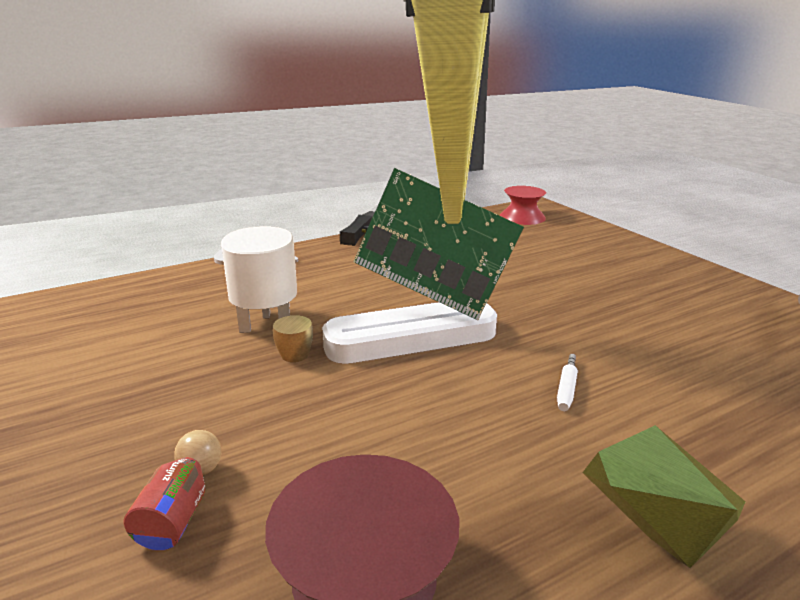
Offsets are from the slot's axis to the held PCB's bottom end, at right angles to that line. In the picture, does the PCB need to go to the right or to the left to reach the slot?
It needs to go to the left.
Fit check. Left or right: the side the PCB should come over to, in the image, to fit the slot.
Left
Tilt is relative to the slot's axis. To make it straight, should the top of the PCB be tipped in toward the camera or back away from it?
It should be tipped 14 degrees in toward the camera.
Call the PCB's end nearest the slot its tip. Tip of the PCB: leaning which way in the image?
Left
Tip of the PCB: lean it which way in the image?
Right
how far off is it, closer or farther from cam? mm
farther, 7 mm
